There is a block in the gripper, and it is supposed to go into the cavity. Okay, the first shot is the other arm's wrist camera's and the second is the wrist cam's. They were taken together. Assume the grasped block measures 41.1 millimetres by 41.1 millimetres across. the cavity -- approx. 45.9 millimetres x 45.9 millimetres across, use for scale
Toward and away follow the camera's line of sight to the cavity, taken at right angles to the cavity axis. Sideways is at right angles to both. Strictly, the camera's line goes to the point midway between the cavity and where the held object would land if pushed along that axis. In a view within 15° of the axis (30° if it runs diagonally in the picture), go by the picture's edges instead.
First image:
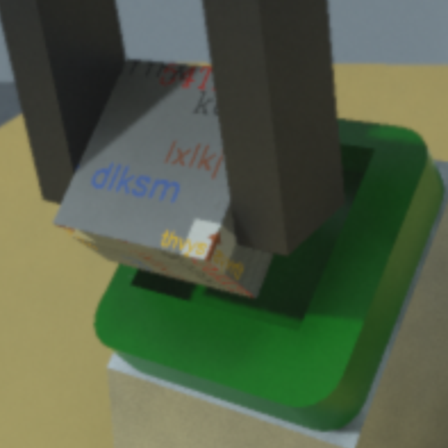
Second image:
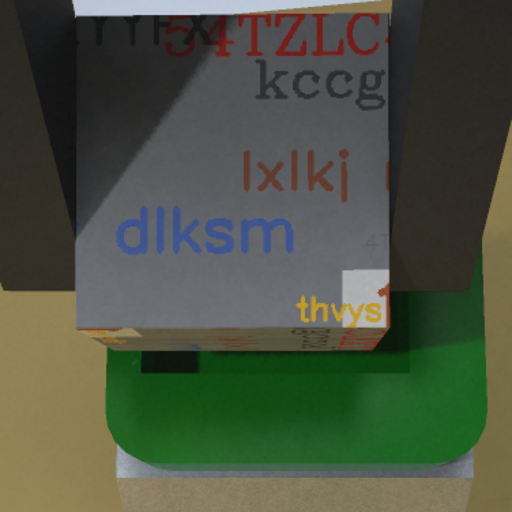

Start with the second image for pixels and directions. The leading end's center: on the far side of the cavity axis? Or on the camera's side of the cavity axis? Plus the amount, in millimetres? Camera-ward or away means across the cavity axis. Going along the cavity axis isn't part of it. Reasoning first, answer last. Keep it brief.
The second image: leading end at (243, 222), cavity at (275, 243)
The first image: leading end at (212, 194), cavity at (250, 218)
Let g be the gap along the axis, d the offset away from the second image's camera, and s the offset to the right in the second image
s ≈ -5.1 mm
In the second image it looks 3.4 mm out along the axis: 0.38 g + 0.92 d + 0.05 s = 3.4
In the first image it looks 9.4 mm out along the axis: 0.63 g + 0.47 d - 0.62 s = 9.4
Solving: g = 10.0 mm, d = -0.2 mm
=> Camera's side, 0.2 mm

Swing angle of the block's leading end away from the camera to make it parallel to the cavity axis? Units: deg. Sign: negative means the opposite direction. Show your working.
If it were straight, the block would be seen about 24° from end-on
It's seen about 18° from end-on
Its tail end leans 24 - 18 = 6° towards the camera, so its leading end points away from the camera
=> -6

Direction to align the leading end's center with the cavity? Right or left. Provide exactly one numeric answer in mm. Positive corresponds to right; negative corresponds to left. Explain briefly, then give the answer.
Leading end at (243, 222), cavity at (275, 243)
Gap along the axis ≈ 10.0 mm
Pushed straight in, it lands at (246, 246)
Its miss has a component of 29.5 px left
Scale that way ≈ 5.74 px/mm
Offset = 29.5 / 5.74 = 5.1 mm
=> 5.1

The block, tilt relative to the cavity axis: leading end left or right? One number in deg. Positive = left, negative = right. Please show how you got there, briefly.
Leading end at (243, 222)
20 mm back along its center line: (232, 174)
If it were straight, that would be at (235, 158)
The difference has a component of 3.5 px left
At about 7.54 px/mm, that's 3.5 / 7.54 = 0.5 mm
Its tail end leans asin(0.5 / 20) = 1° that way, so its leading end points right
=> -1

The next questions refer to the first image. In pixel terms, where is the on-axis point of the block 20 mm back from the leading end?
(166, 153)

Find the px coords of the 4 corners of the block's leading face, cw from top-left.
(175, 105), (322, 124), (256, 298), (108, 260)

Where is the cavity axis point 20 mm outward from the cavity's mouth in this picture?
(213, 171)

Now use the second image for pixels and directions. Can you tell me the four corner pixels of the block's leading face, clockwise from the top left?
(115, 95), (371, 93), (371, 350), (115, 351)

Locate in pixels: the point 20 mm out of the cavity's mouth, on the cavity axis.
(274, 189)

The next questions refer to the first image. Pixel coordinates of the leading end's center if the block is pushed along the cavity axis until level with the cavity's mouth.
(231, 216)

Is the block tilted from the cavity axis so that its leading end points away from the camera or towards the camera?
Away
